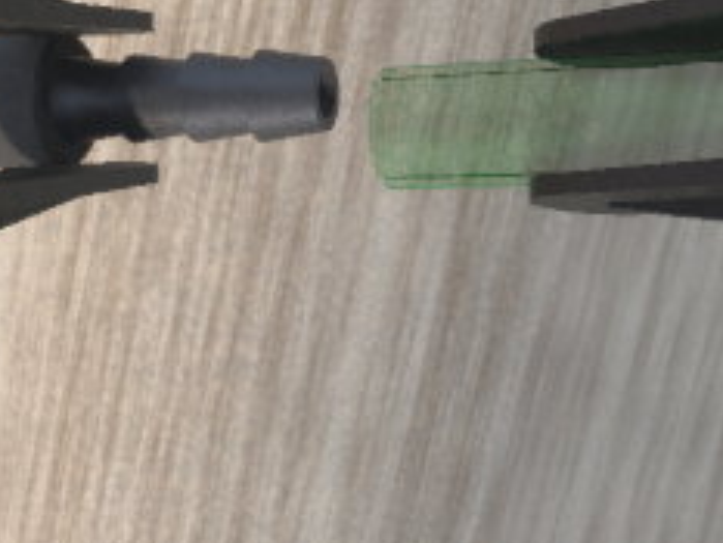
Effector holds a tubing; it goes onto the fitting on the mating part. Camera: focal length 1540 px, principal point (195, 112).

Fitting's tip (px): (326, 94)
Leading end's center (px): (388, 128)
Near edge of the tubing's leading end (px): (365, 129)
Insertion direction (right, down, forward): [-0.90, 0.02, 0.43]
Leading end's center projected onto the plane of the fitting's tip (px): (329, 129)
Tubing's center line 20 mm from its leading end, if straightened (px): (593, 125)
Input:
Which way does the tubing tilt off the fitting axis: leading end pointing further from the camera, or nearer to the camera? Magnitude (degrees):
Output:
3° further
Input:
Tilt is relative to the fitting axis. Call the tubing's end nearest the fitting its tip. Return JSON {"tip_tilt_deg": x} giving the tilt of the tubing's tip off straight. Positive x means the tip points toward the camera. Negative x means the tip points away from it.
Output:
{"tip_tilt_deg": -3}
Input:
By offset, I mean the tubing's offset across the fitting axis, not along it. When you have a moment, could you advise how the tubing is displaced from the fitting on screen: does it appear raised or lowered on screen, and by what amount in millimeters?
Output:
Lowered, 3.5 mm
